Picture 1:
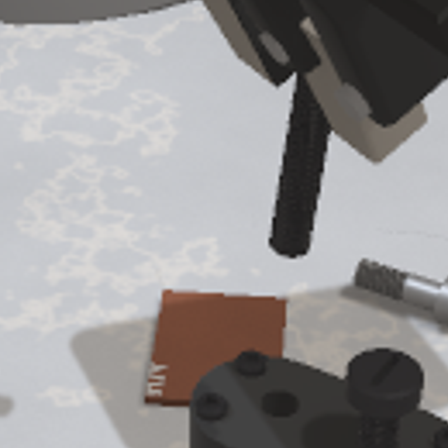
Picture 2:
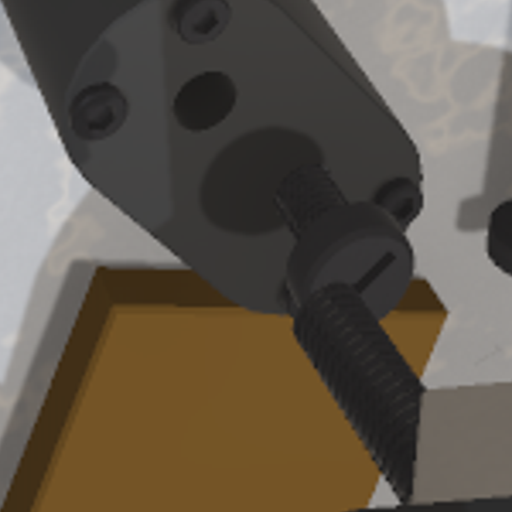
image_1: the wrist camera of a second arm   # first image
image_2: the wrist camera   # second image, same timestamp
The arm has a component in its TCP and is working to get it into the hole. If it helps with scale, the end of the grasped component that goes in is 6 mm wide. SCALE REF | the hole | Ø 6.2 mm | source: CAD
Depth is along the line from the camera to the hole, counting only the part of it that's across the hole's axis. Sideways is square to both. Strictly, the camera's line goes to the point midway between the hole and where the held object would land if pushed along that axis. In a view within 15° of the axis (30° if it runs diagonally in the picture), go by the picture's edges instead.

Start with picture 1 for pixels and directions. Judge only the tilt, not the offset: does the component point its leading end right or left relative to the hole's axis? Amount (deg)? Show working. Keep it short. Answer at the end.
Leading end at (289, 246)
20 mm back along its center line: (309, 127)
If it were straight, that would be at (296, 126)
The difference has a component of 12.8 px right
At about 7.39 px/mm, that's 12.8 / 7.39 = 1.7 mm
Its tail end leans asin(1.7 / 20) = 5° that way, so its leading end points left
Answer: Left, 5°
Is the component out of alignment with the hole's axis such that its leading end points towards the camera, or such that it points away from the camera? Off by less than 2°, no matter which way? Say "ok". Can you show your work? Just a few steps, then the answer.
If it were straight, the component would be seen about 54° from end-on
It's seen about 55° from end-on
Its tail end leans 55 - 54 = 1° away from the camera, so its leading end points towards the camera
Answer: ok
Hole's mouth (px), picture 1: (279, 403)
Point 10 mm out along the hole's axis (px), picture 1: (282, 353)
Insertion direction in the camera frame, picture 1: [-0.06, 0.79, 0.62]
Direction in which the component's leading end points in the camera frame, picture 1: [-0.15, 0.78, 0.61]
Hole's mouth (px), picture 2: (205, 101)
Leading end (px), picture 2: (324, 312)
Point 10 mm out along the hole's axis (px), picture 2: (241, 164)
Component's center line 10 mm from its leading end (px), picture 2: (384, 400)
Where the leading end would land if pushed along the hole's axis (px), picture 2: (205, 101)
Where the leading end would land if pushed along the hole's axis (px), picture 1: (279, 404)
